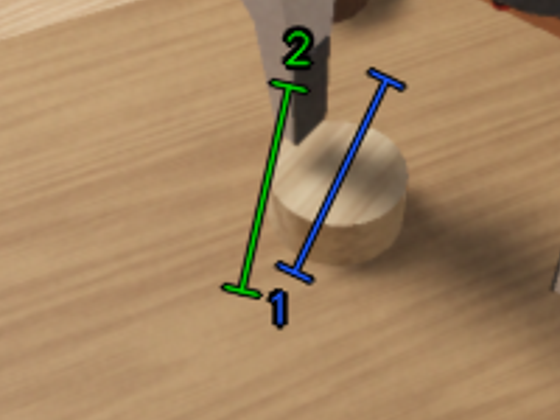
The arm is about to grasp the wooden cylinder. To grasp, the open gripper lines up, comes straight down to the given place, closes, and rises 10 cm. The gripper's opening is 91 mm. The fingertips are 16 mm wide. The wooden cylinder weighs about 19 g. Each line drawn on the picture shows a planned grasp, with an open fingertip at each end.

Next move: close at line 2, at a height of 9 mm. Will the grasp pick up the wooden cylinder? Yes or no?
No
